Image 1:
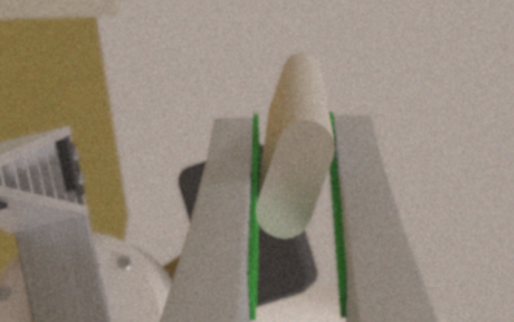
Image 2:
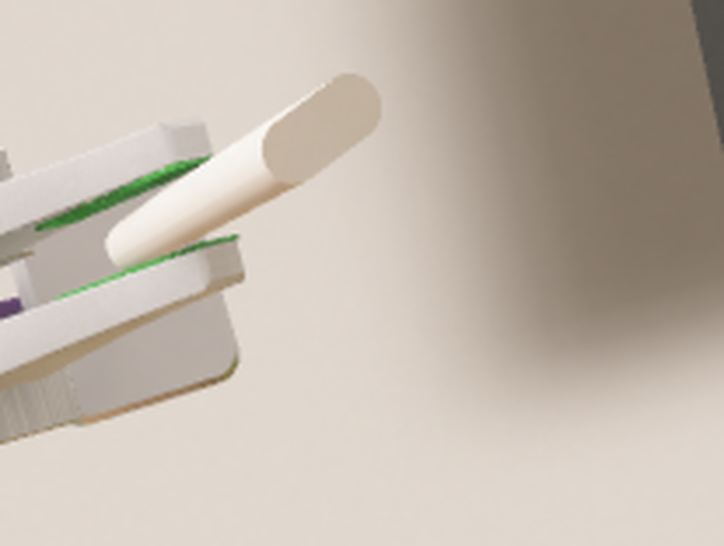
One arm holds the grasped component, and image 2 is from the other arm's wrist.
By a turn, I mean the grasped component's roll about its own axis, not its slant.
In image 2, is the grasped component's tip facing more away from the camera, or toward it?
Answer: toward

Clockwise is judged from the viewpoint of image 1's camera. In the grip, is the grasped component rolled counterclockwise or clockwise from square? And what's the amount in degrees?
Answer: 20° clockwise
